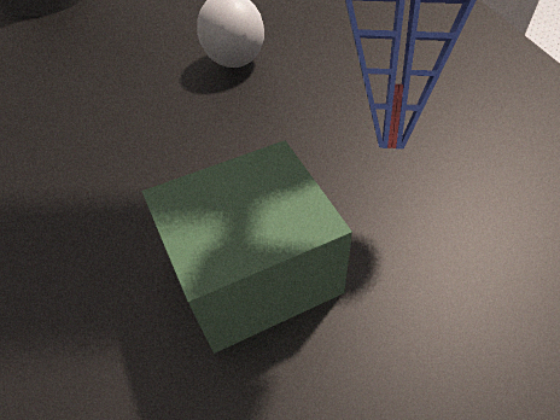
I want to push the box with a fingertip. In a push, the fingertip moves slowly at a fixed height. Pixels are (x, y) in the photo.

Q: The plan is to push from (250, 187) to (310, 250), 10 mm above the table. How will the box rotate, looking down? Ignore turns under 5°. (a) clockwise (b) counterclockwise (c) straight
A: a
